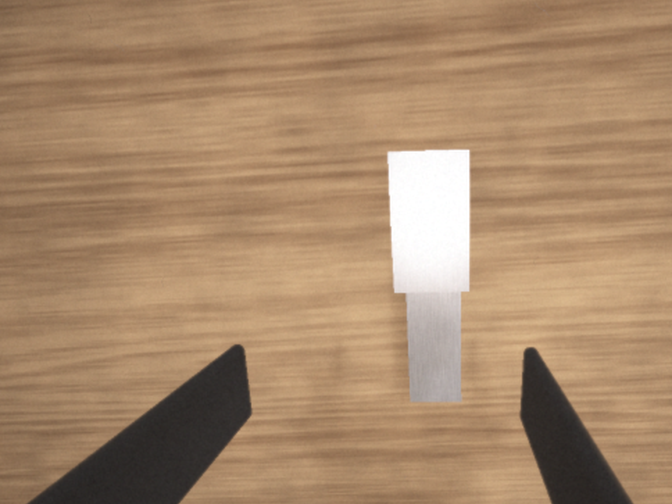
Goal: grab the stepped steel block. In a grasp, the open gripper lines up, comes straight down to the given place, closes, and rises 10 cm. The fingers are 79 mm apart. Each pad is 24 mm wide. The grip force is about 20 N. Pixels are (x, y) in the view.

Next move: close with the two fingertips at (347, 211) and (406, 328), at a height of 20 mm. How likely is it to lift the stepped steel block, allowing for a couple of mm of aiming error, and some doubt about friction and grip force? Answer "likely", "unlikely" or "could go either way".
unlikely
